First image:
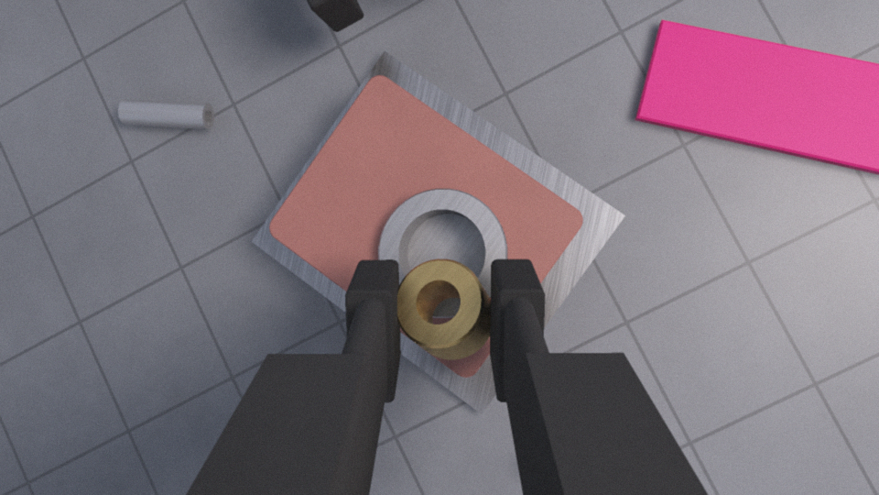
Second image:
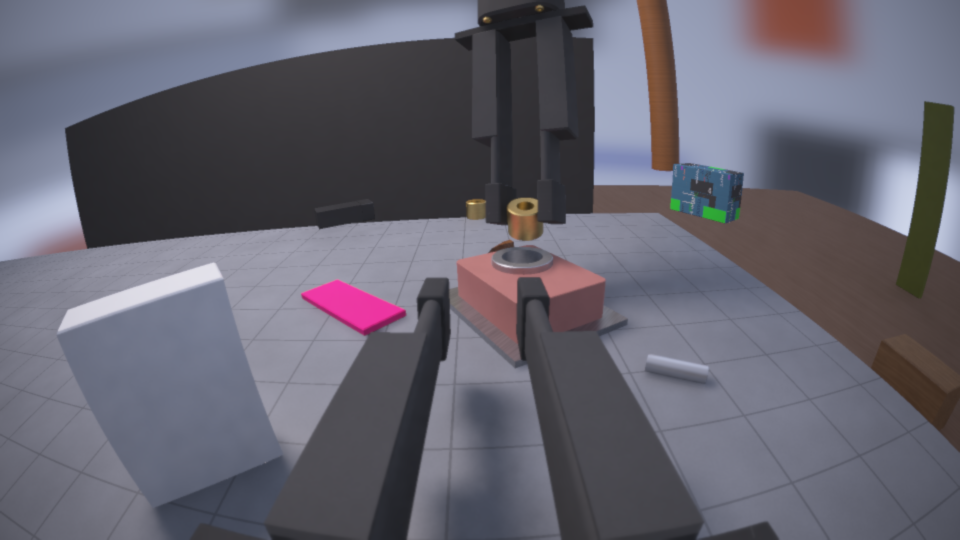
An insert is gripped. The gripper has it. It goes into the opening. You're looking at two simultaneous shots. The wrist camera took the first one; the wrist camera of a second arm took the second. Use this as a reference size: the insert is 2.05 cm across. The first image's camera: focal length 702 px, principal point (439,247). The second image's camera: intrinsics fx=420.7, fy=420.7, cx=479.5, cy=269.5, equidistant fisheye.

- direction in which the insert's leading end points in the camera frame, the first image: [0.21, 0.30, 0.93]
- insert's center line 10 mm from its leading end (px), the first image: (444,308)
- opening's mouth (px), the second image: (522,256)

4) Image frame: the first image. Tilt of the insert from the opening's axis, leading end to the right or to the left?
right

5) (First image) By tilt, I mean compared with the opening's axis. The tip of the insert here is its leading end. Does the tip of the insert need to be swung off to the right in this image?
No.
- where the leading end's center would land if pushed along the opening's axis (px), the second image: (525,246)
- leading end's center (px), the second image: (525,231)
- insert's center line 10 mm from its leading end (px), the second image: (525,216)
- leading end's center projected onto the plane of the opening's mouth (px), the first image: (456,315)
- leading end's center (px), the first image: (452,317)

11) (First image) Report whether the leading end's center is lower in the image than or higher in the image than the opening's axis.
lower

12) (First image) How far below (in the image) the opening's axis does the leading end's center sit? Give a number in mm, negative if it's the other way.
16
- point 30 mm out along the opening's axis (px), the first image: (424,248)
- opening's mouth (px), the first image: (441,252)
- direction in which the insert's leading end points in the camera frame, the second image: [0.07, 0.79, 0.61]

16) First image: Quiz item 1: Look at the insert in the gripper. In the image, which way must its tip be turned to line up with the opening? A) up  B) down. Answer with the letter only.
A

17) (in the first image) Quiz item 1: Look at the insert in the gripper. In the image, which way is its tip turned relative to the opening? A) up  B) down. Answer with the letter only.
B
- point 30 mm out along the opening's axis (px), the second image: (521,203)
